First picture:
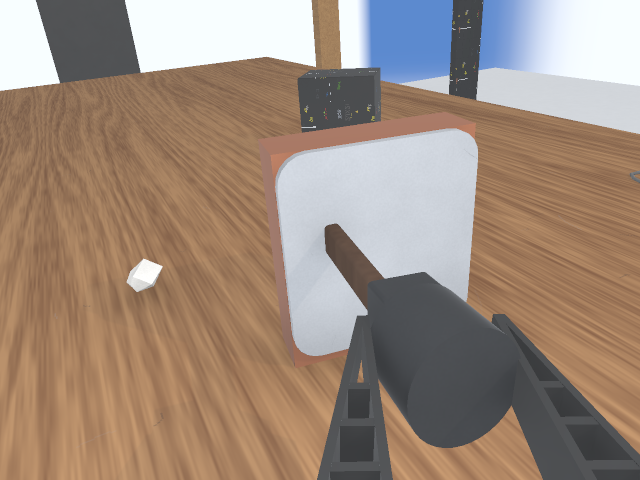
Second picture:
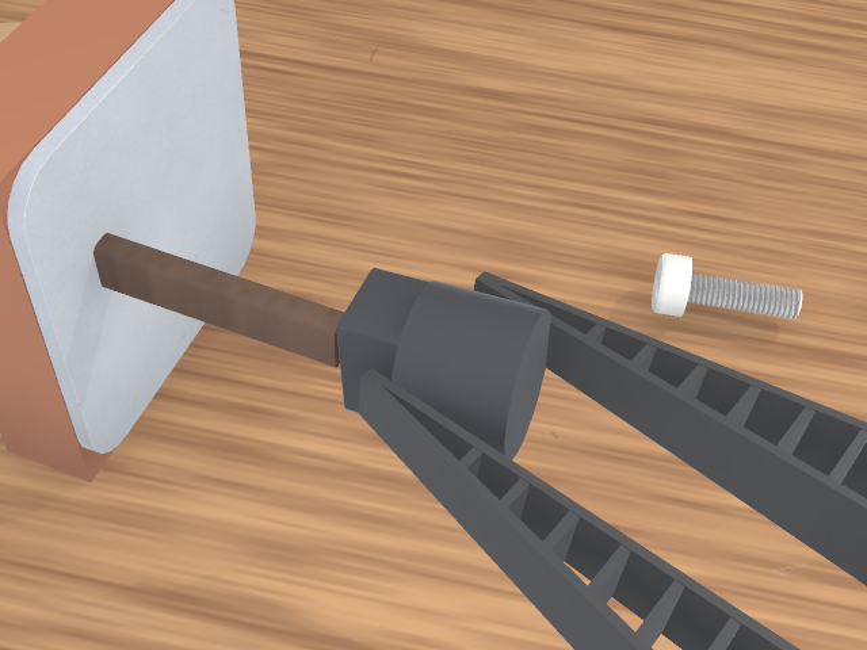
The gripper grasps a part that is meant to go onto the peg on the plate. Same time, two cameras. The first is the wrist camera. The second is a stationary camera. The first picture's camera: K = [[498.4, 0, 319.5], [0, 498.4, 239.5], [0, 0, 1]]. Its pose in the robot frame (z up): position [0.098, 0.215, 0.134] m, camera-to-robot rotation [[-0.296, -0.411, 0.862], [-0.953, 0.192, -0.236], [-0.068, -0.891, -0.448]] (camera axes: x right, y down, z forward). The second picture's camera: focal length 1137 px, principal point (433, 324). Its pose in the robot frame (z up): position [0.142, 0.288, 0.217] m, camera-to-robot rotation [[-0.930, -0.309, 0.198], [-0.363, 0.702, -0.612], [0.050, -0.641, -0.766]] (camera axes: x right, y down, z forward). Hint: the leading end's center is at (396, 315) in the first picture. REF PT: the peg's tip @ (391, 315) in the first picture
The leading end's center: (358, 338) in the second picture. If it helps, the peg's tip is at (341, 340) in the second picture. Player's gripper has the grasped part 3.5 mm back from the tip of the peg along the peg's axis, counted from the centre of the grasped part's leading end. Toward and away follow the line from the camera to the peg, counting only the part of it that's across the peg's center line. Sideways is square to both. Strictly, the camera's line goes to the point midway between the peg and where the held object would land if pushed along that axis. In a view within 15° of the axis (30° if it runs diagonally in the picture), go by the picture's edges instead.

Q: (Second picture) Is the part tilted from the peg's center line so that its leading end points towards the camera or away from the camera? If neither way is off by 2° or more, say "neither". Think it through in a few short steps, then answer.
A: Leading end at (358, 338)
30 mm back along its center line: (517, 382)
If it were straight, that would be at (515, 392)
The difference has a component of 1.2 px towards the camera
At about 0.65 px/mm, that's 1.2 / 0.65 = 1.8 mm
Its back end leans asin(1.8 / 30) = 3° that way, so its leading end points away from the camera
Final answer: Away
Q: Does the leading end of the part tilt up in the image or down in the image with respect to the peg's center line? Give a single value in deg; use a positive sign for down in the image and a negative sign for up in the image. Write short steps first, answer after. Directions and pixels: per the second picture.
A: Leading end at (358, 338)
30 mm back along its center line: (517, 382)
If it were straight, that would be at (515, 392)
The difference has a component of 9.2 px up in the image
At about 5.74 px/mm, that's 9.2 / 5.74 = 1.6 mm
Its back end leans asin(1.6 / 30) = 3° that way, so its leading end points down in the image
Final answer: 3
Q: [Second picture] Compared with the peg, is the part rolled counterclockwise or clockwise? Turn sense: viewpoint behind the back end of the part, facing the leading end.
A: Clockwise
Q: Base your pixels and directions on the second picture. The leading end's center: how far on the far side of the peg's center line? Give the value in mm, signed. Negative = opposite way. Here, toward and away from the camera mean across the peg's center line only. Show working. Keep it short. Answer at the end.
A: The second picture: leading end at (358, 338), peg at (341, 340)
The first picture: leading end at (396, 315), peg at (391, 315)
Let g be the gap along the axis, d the offset away from the second picture's camera, and s the offset downward in the second picture
s ≈ -1.3 mm
In the second picture it looks 2.8 mm out along the axis: 0.96 g + 0.27 d = 2.8
In the first picture it looks 0.8 mm out along the axis: 0.67 g + 0.74 d + 0.08 s = 0.8
Solving: g = 3.5 mm, d = -1.9 mm
Final answer: -1.9
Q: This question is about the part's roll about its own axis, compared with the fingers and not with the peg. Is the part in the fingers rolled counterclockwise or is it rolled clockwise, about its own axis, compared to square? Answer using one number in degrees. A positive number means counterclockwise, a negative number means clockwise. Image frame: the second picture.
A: 2
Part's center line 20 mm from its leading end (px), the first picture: (435, 357)
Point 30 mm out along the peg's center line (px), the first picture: (450, 390)
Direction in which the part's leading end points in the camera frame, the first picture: [-0.29, -0.33, 0.90]
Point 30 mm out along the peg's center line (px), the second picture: (496, 393)
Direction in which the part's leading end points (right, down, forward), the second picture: [-0.93, -0.25, 0.26]
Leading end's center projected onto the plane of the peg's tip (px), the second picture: (341, 332)
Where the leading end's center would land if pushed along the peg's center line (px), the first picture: (391, 307)
